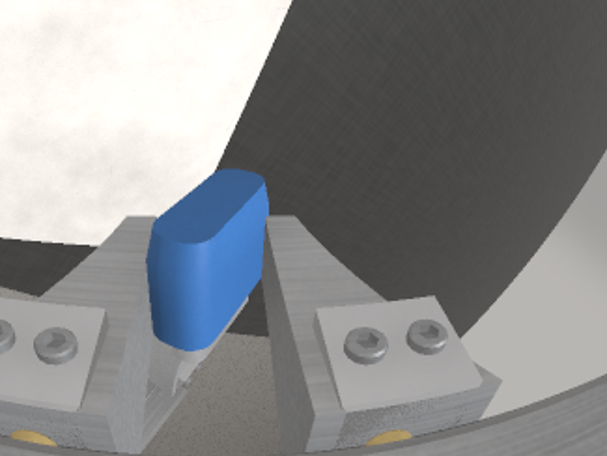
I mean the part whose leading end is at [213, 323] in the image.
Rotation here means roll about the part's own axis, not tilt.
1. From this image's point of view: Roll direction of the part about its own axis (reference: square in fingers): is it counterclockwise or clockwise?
Clockwise

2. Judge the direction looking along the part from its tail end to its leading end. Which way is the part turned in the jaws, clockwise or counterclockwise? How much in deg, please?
Clockwise, 28 degrees

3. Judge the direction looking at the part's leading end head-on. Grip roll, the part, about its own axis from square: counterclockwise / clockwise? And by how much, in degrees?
Counterclockwise, 28 degrees

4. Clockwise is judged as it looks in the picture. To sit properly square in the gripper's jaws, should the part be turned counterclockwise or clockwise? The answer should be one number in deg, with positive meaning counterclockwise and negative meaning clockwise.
+28
